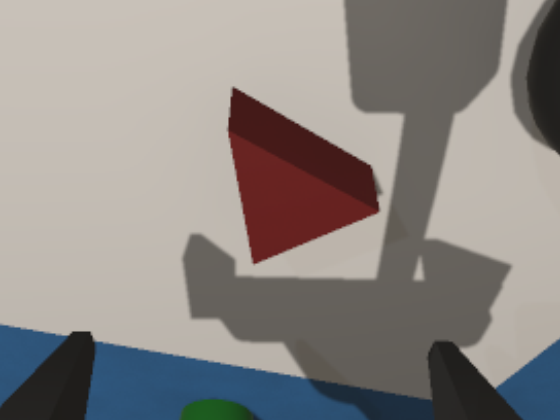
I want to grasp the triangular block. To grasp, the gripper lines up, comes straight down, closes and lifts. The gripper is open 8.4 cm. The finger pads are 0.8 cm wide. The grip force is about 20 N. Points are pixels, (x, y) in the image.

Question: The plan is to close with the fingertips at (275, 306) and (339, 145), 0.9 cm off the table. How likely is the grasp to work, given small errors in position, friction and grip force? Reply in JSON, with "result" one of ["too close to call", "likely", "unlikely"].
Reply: {"result": "too close to call"}
